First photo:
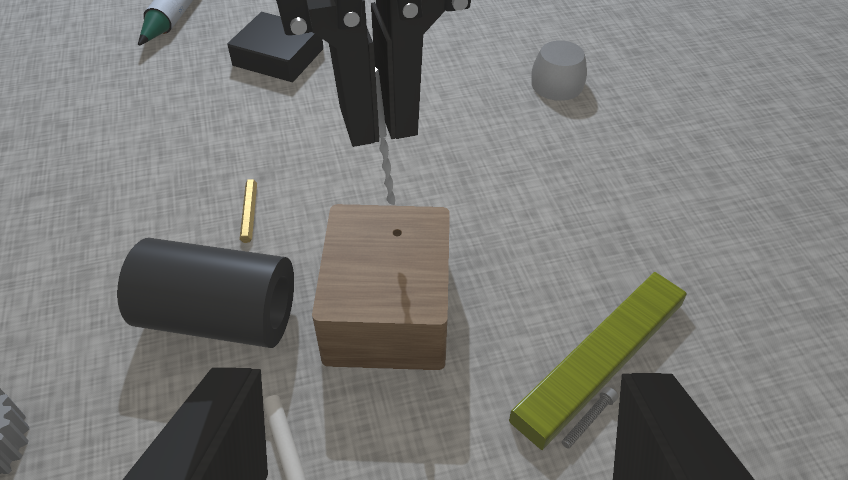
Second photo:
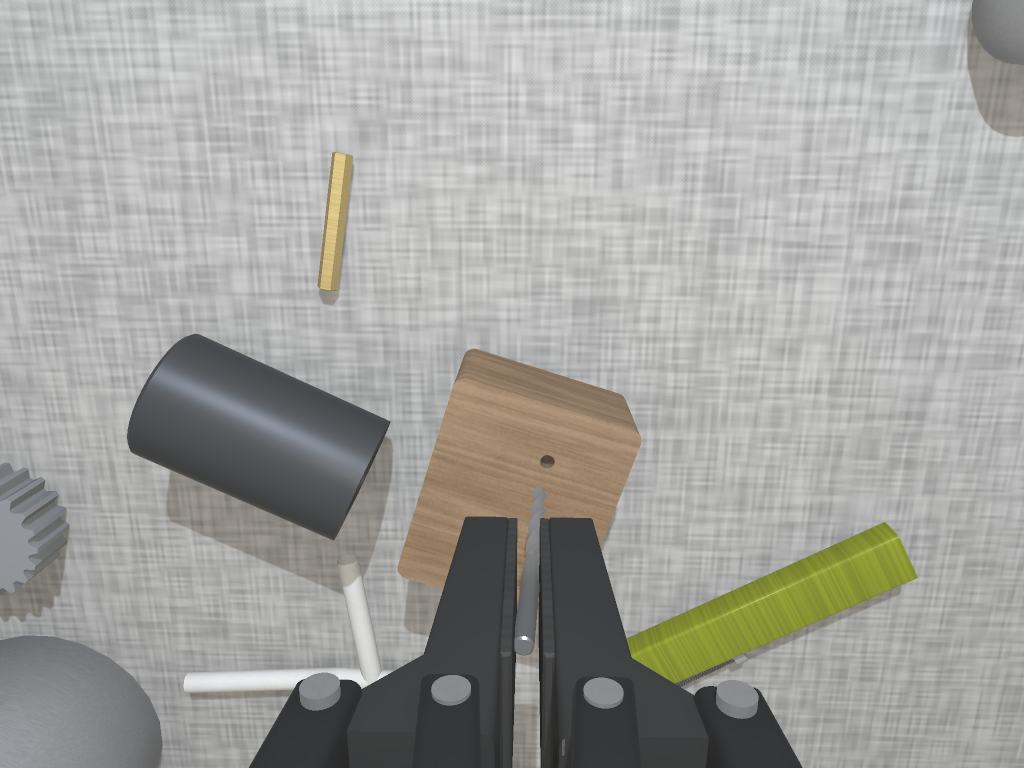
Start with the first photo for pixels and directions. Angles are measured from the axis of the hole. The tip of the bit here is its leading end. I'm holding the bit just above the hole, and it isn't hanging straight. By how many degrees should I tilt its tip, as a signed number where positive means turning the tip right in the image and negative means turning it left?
-3.6°
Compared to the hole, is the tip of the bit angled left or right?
Right.
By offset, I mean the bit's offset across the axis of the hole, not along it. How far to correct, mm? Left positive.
-2 mm
